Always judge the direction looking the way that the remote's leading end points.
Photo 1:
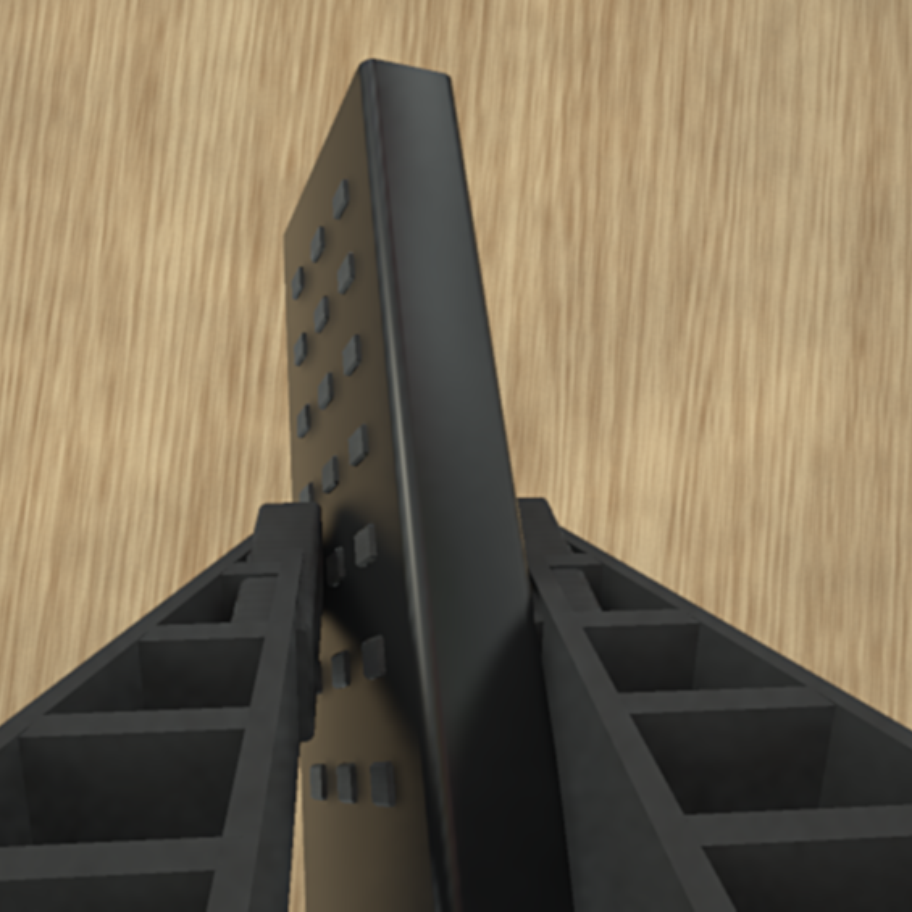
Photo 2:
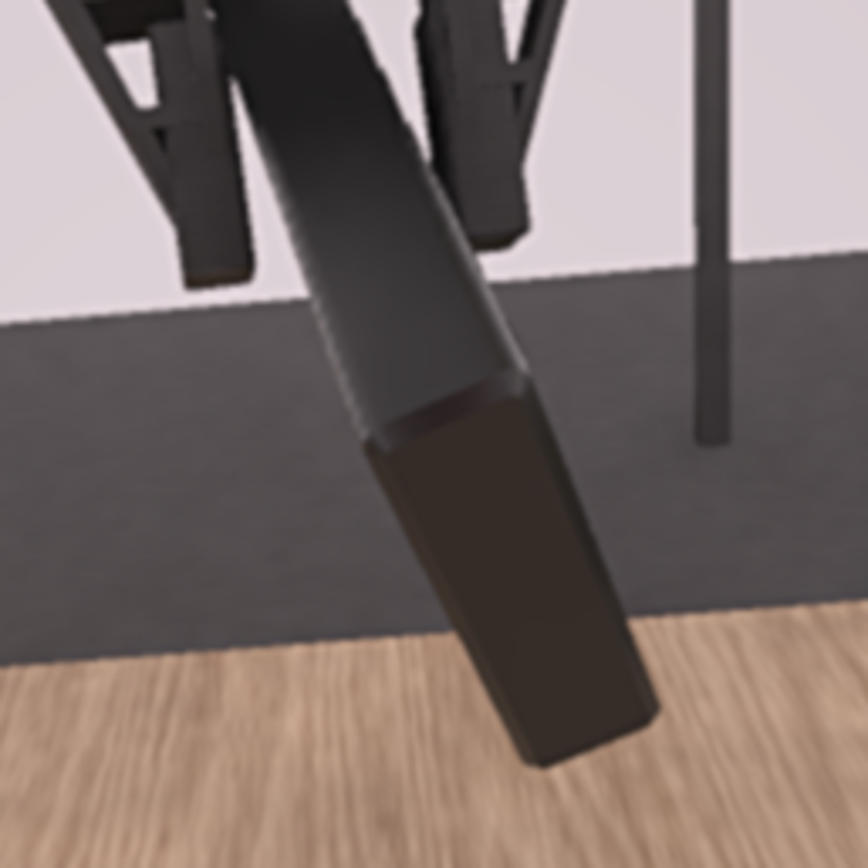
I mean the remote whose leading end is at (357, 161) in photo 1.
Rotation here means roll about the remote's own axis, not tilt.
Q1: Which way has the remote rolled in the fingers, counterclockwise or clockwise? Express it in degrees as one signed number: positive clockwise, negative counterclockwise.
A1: +18.3

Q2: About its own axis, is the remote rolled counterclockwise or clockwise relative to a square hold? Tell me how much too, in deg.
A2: 18.3° clockwise
